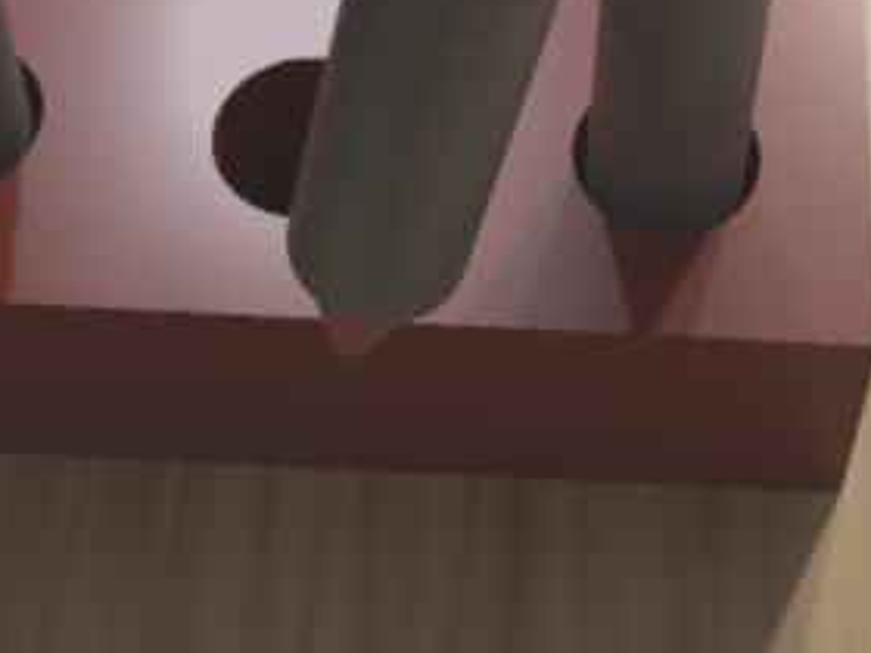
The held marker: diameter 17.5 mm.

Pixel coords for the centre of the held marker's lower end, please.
(344, 358)

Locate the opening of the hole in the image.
(307, 135)

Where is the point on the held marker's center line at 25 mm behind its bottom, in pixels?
(380, 236)

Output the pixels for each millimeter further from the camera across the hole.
7.7

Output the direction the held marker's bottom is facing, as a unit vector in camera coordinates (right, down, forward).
[-0.23, 0.64, 0.73]

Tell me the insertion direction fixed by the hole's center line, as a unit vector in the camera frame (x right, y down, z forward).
[-0.06, 0.67, 0.74]

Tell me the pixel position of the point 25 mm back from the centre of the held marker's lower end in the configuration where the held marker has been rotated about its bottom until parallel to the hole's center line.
(336, 229)

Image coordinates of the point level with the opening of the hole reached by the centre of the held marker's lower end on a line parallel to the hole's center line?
(345, 367)

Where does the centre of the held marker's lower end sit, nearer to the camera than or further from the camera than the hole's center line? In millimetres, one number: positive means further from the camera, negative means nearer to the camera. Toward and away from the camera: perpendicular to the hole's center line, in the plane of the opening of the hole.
-28.5

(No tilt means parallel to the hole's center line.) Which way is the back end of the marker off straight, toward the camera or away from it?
Toward the camera, by 2°.

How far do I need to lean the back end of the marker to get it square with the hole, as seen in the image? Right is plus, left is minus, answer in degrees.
-9°

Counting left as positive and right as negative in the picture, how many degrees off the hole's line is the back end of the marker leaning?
-9°
